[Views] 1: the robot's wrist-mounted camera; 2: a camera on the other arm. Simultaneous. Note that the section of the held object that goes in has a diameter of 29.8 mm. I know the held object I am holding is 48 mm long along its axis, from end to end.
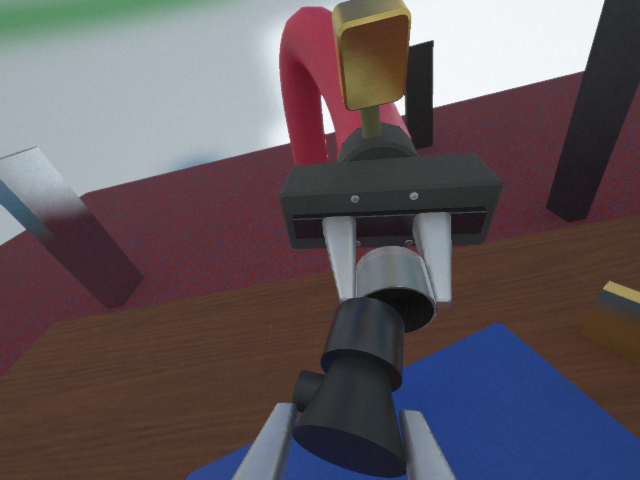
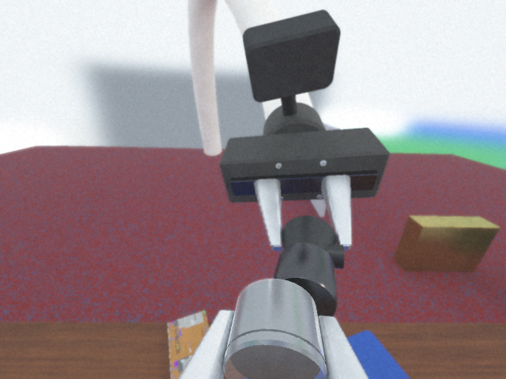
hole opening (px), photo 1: (395, 313)
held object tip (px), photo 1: (368, 319)
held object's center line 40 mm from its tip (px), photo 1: (351, 423)
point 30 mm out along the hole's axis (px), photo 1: (404, 384)
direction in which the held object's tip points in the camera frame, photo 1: [0.27, -0.59, 0.76]
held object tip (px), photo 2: (301, 302)
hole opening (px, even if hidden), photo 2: (275, 308)
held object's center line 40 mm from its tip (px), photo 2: (307, 246)
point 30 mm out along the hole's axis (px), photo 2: (277, 261)
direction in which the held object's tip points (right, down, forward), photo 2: [-0.28, 0.39, -0.88]
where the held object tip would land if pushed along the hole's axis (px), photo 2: (302, 309)
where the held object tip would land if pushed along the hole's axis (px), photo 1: (368, 312)
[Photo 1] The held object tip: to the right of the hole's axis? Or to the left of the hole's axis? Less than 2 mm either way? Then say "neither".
left
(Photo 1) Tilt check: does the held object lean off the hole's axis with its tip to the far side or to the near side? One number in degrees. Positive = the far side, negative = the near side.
2
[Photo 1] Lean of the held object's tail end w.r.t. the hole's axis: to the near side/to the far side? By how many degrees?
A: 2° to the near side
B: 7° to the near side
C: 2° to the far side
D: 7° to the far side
A
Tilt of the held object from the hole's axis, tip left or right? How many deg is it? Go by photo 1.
right, 9°
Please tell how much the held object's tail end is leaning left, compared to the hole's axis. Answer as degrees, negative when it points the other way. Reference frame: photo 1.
9
